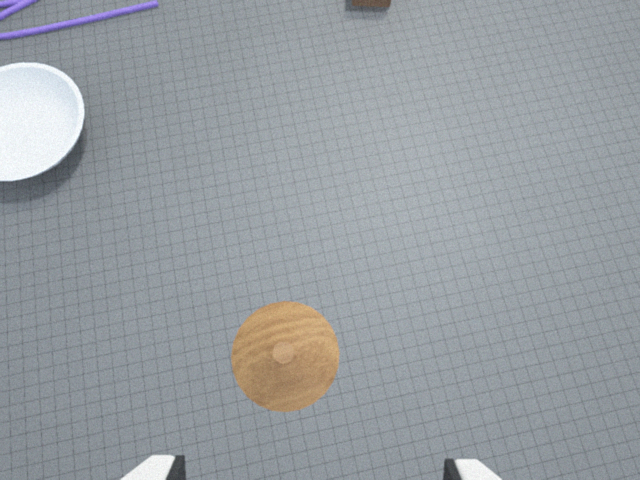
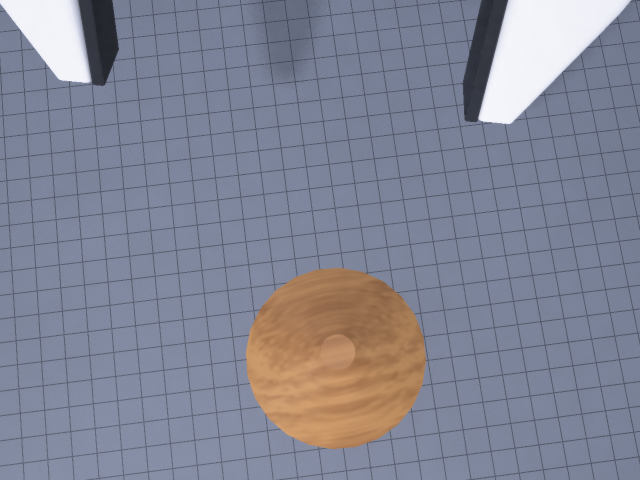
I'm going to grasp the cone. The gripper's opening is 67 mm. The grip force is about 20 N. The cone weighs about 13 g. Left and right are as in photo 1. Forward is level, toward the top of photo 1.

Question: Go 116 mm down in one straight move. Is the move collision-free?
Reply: Yes
